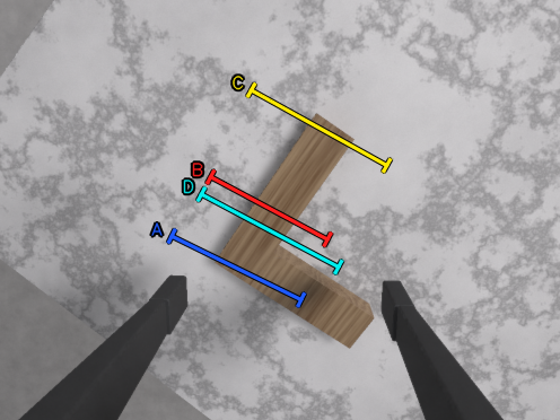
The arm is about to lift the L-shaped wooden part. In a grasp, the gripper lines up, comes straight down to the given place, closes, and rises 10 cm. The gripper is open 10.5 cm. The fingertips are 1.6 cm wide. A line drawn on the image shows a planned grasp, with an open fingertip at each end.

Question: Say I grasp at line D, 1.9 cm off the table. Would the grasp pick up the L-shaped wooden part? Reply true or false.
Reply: false
